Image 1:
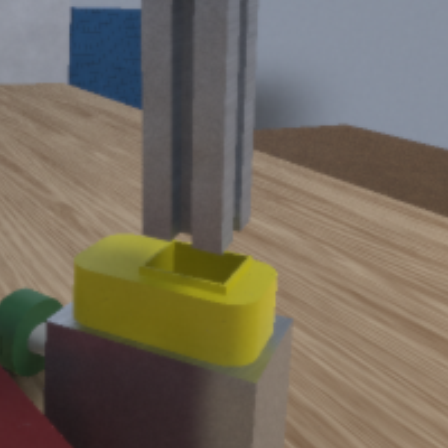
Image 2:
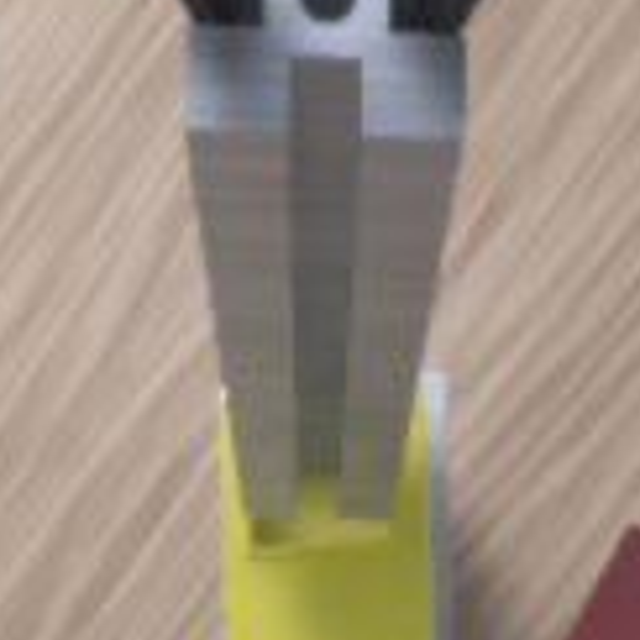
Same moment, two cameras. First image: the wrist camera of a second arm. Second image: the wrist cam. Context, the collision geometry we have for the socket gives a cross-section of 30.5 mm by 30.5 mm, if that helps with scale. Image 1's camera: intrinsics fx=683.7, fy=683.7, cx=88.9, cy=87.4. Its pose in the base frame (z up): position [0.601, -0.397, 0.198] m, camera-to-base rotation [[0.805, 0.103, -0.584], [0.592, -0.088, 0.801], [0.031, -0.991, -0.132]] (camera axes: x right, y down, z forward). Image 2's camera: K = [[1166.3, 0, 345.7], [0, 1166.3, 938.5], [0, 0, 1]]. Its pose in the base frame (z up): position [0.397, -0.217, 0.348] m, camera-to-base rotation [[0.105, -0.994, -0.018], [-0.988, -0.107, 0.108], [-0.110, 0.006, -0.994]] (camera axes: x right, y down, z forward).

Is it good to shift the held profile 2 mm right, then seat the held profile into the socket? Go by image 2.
No. That move goes the wrong way. Swing the held profile's rear end 8 degrees left, pivoting on its leading end. Turn it 2 degrees counterclockwise, as seen from its rear end. Shift the held profile 2 mm left. Then guide it straight in.
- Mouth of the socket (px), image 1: (197, 261)
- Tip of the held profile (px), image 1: (197, 227)
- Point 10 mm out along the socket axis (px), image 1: (198, 235)
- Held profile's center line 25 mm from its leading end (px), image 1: (198, 164)
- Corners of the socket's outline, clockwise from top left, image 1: (143, 265), (174, 240), (248, 256), (223, 284)
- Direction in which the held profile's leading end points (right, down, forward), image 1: [0.03, 0.97, 0.26]
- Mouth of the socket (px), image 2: (317, 473)
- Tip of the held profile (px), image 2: (318, 445)
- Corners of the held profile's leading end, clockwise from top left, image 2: (245, 368), (394, 373), (391, 521), (243, 517)
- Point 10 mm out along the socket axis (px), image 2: (310, 454)
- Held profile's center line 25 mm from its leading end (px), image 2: (320, 385)
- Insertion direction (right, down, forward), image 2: [0.11, -0.01, 0.99]
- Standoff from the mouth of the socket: 14 mm
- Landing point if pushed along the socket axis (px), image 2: (327, 471)
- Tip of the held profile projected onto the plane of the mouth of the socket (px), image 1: (195, 263)
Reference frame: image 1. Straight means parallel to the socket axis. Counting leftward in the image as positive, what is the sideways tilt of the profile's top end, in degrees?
2°
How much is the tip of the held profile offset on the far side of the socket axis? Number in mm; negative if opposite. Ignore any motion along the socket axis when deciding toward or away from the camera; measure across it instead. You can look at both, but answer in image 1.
-2
